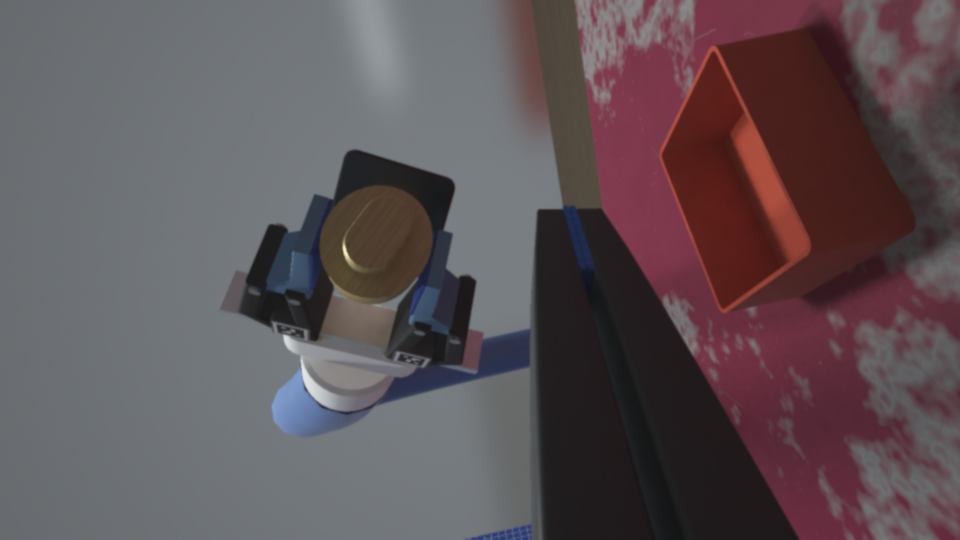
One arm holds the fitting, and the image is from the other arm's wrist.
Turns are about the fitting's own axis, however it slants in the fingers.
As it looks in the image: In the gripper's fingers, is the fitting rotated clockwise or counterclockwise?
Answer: Clockwise

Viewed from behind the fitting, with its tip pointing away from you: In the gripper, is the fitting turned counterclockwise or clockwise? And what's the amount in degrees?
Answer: 20 degrees counterclockwise

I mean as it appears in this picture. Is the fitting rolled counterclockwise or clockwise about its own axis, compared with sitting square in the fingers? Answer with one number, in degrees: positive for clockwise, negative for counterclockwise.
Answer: 20
